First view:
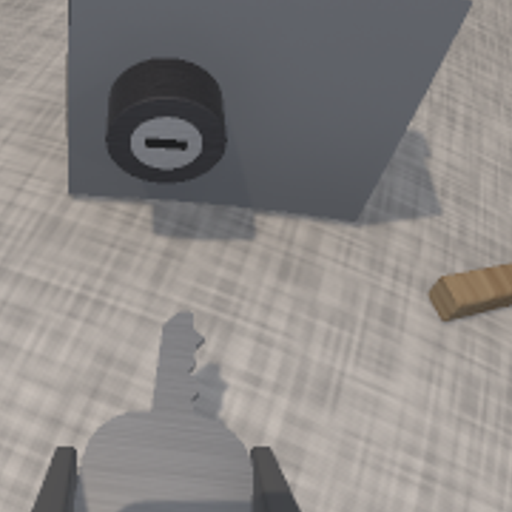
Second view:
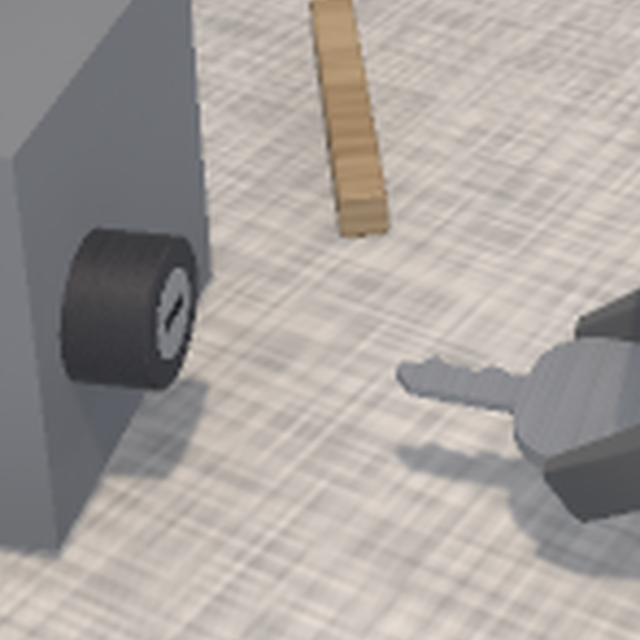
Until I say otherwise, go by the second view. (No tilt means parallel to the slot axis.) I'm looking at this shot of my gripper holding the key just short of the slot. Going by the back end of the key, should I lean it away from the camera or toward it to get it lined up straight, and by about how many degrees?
Away from the camera, 5°
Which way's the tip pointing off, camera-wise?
Away from the camera.
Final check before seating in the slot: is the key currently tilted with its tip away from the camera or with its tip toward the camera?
It is tilted with its tip 5° away from the camera.
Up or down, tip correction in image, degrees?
Down 4°
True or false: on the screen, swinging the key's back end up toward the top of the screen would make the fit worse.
False
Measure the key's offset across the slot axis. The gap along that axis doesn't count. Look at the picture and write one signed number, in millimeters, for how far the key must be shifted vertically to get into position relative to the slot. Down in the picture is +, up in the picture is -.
-4.7 mm
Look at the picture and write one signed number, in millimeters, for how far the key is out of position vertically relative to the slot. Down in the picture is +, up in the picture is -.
+4.7 mm
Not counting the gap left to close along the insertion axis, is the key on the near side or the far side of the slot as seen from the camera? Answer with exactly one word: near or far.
far
